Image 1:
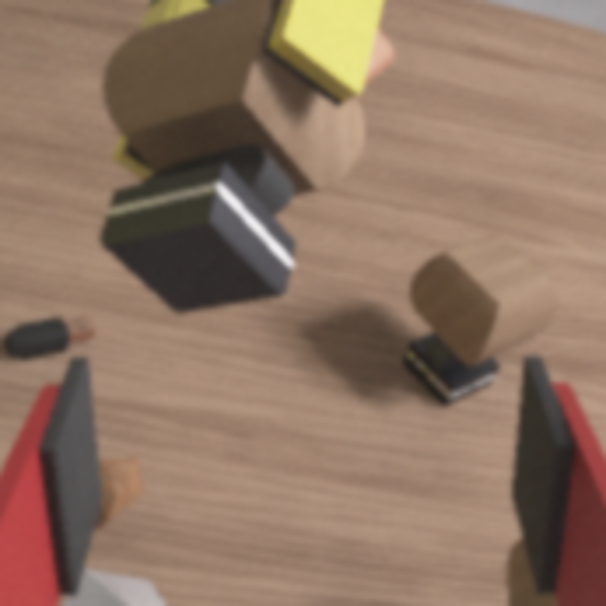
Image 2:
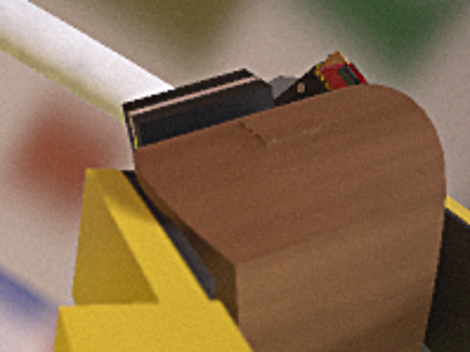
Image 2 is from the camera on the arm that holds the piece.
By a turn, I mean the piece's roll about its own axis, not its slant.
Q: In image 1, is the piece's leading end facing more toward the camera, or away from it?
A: Toward
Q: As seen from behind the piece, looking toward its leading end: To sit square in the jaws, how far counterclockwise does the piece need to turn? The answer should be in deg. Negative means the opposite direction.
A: -19
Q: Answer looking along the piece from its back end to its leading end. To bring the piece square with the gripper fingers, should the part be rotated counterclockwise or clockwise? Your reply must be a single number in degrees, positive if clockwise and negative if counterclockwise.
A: 19
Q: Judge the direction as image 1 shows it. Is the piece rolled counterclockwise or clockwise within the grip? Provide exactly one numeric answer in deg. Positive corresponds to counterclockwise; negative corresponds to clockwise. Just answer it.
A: -19
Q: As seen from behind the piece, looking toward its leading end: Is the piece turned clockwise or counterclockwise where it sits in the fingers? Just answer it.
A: Counterclockwise
